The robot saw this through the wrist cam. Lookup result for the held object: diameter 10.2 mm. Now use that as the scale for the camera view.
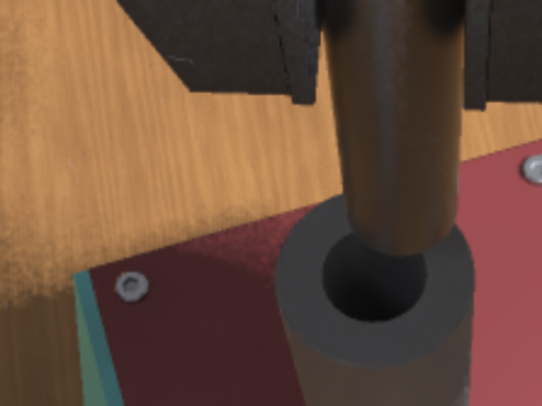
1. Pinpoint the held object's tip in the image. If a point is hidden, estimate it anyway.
(401, 204)
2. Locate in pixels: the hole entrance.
(374, 274)
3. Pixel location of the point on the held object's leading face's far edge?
(397, 154)
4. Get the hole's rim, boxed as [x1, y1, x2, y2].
[322, 227, 426, 322]
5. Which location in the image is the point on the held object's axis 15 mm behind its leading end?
(397, 105)
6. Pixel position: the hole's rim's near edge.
(378, 322)
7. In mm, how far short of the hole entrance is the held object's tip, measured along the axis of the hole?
11.2 mm
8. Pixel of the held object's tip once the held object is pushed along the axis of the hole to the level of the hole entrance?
(405, 265)
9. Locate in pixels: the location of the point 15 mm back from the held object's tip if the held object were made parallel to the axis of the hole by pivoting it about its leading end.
(395, 102)
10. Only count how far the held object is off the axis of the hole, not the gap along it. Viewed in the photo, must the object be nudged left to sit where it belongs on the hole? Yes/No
Yes
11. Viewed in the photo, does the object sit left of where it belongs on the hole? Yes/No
No
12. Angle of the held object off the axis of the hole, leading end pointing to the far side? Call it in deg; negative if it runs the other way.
1
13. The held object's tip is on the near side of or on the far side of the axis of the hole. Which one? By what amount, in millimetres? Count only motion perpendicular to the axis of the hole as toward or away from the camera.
0.7 mm to the far side
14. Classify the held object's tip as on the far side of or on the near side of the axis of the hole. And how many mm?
0.7 mm to the far side
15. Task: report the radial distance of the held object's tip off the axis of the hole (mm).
3.2
